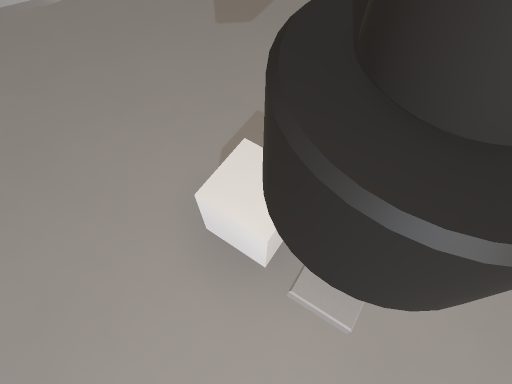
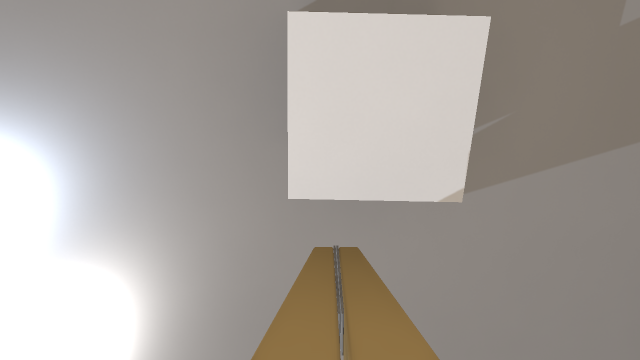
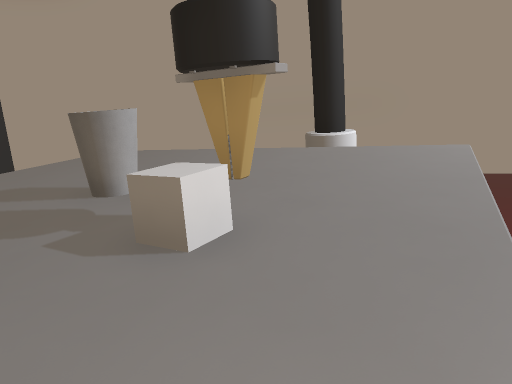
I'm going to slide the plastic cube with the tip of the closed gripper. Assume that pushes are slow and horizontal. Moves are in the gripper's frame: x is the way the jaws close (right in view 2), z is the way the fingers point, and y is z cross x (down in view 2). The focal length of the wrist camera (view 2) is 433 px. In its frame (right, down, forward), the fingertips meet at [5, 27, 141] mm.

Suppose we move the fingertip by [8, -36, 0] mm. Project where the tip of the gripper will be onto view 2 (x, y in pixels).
[362, 156]

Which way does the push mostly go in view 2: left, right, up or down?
up

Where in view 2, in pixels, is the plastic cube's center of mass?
[371, 97]

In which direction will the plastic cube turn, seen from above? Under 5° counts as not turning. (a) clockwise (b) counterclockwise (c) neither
c
